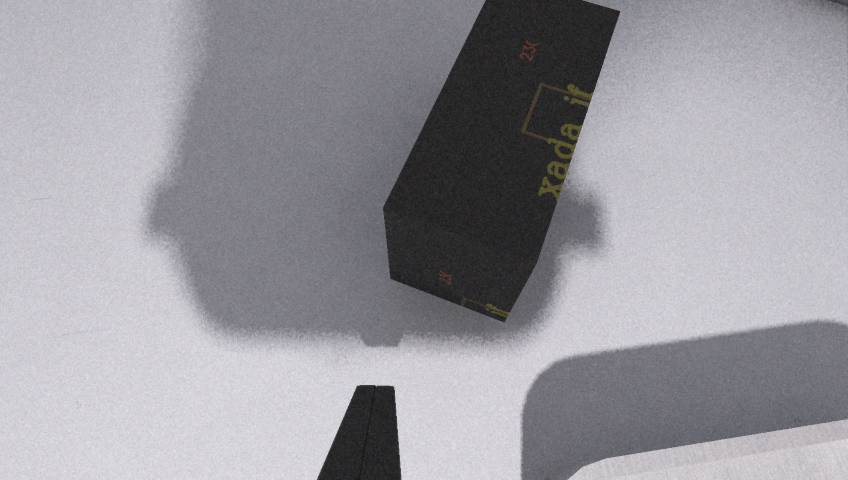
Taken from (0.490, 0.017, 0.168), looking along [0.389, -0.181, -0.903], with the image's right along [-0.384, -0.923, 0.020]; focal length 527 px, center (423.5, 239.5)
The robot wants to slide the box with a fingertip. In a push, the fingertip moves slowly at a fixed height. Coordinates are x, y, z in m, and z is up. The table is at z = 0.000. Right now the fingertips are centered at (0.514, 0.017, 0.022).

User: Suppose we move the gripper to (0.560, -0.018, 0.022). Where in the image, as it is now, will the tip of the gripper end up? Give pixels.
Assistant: (430, 214)

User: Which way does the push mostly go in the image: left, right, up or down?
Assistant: up

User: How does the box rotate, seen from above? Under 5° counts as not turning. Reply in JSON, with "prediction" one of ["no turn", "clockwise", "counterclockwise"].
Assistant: {"prediction": "clockwise"}

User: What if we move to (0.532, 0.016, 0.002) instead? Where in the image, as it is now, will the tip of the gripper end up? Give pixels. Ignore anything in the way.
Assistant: (365, 351)

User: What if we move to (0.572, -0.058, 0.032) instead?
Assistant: (533, 127)
